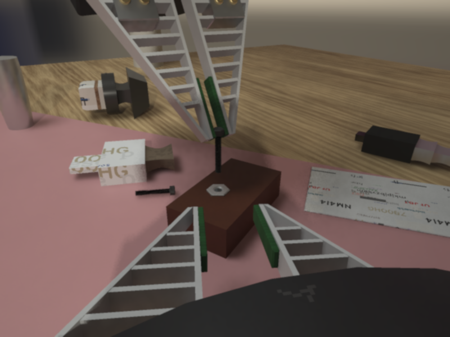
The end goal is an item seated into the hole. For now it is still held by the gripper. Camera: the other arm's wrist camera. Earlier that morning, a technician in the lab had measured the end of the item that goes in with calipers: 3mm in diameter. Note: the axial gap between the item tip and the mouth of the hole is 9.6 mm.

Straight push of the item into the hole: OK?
Yes. It's lined up and straight, so push it straight in.
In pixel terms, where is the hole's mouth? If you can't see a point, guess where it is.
(218, 189)
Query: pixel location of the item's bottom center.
(218, 171)
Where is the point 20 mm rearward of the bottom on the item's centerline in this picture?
(218, 132)
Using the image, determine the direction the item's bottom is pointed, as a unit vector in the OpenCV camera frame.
[0.00, 0.88, 0.47]
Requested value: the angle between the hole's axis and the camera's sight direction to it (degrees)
58°
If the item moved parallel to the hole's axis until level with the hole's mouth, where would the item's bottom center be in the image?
(218, 189)
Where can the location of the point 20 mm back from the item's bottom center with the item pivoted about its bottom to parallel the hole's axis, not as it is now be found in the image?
(218, 132)
